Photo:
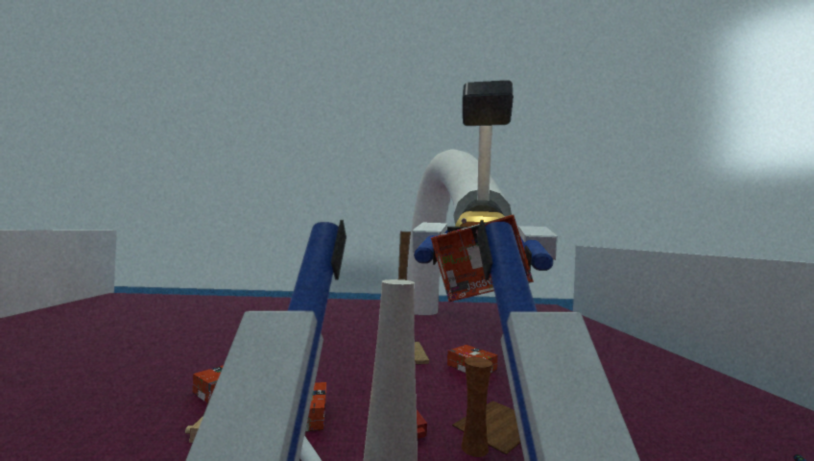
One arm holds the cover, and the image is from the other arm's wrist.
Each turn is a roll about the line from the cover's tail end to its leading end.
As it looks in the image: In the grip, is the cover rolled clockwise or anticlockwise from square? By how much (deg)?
18° anticlockwise
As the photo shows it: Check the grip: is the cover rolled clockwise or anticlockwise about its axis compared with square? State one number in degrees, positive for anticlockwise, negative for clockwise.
+18
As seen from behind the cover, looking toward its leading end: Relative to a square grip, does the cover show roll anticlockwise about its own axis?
No
